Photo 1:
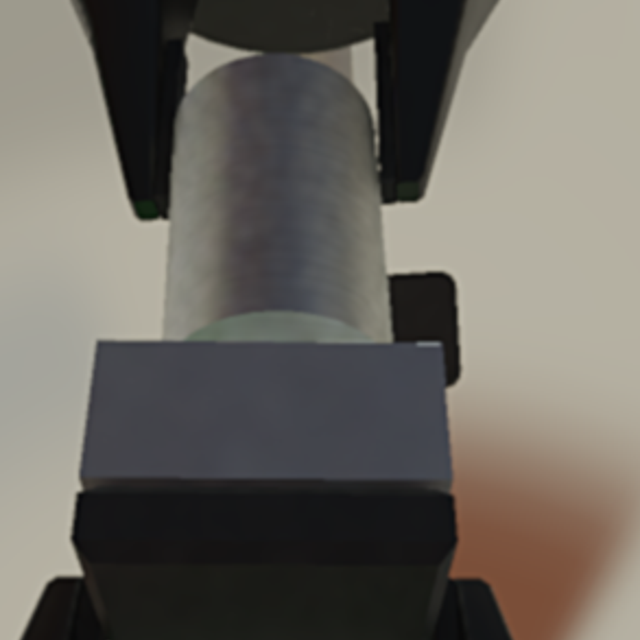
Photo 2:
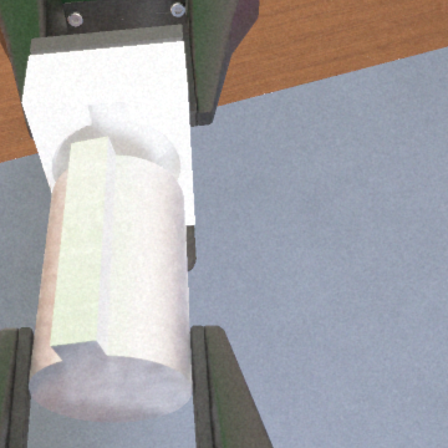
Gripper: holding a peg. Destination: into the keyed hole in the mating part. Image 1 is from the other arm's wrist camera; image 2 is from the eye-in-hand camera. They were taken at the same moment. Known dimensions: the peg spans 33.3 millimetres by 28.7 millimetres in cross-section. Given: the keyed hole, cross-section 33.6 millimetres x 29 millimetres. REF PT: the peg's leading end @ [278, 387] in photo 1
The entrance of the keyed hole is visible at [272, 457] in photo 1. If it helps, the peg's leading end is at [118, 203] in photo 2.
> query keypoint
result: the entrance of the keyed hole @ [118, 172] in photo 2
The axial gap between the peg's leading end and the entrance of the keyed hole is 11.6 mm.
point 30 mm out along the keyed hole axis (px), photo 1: [276, 262]
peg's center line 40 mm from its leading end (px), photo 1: [275, 158]
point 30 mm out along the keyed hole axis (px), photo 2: [117, 278]
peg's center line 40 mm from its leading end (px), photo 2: [111, 371]
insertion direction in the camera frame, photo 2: [-0.03, -0.82, 0.57]
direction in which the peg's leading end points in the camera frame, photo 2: [0.00, -0.82, 0.57]
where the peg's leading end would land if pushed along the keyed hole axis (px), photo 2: [118, 164]
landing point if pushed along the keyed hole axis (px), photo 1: [276, 467]

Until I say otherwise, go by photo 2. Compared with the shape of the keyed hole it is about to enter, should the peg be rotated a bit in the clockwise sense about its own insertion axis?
Yes

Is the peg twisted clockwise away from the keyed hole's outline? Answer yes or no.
No

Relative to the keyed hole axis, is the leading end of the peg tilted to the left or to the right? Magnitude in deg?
right, 1 deg

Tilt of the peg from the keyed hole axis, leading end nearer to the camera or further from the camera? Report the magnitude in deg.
nearer, 1 deg

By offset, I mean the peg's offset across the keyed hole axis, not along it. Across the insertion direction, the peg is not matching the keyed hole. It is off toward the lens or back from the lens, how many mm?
Toward the lens, 2.3 mm.

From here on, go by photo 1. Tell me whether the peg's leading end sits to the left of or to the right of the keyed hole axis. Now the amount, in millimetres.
right, 0.4 mm
